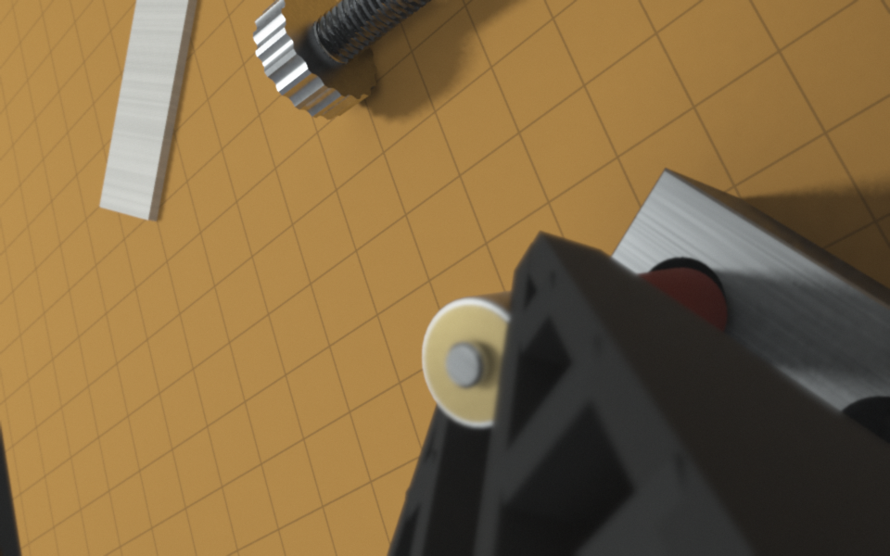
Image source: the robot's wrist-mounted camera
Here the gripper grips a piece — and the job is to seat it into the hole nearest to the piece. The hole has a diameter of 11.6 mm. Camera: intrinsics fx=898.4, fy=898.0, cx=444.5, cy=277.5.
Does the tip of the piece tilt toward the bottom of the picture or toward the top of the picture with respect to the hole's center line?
up
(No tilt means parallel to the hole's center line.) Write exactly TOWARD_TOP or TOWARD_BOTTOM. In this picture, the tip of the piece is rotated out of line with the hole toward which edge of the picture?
TOWARD_TOP
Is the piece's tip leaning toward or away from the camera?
It's leaning away from the camera.
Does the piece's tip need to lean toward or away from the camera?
It needs to lean toward the camera.
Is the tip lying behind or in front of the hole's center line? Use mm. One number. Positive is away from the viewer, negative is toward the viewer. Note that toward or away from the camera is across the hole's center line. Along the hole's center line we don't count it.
-1.1
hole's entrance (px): (679, 304)
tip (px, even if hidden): (684, 311)
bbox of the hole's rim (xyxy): [635, 257, 726, 353]
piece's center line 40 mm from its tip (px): (499, 356)
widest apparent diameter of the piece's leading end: 86 px
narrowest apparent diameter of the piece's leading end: 80 px
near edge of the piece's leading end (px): (726, 317)
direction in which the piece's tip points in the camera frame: [0.60, -0.06, 0.80]
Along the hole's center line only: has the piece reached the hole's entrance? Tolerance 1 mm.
yes
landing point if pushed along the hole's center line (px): (687, 312)
